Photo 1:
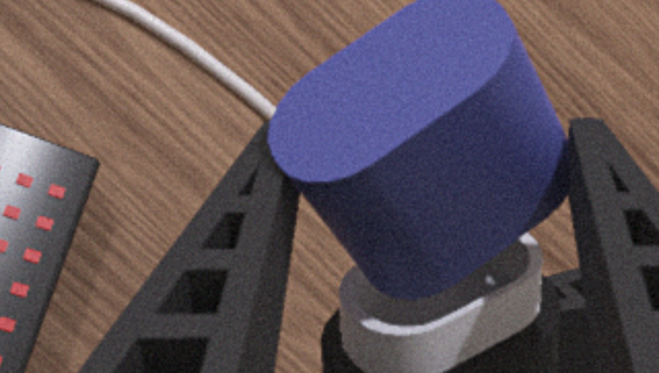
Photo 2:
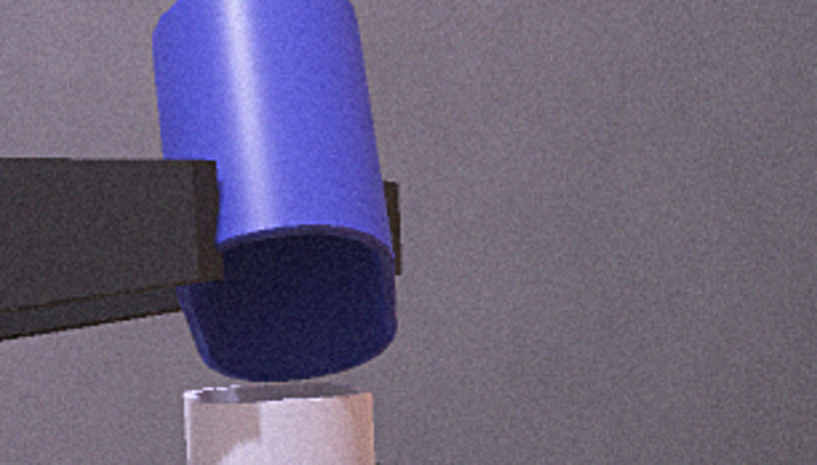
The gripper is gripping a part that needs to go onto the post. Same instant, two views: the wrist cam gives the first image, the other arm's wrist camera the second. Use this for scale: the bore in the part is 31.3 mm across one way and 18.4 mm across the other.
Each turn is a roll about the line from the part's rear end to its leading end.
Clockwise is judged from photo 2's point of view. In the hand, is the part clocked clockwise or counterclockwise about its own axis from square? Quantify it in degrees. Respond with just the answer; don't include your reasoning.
27.9 degrees clockwise

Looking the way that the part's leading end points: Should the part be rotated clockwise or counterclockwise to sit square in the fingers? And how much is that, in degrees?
27.9 degrees clockwise

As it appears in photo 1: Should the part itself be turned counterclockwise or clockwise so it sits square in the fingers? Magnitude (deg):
27.9 degrees clockwise
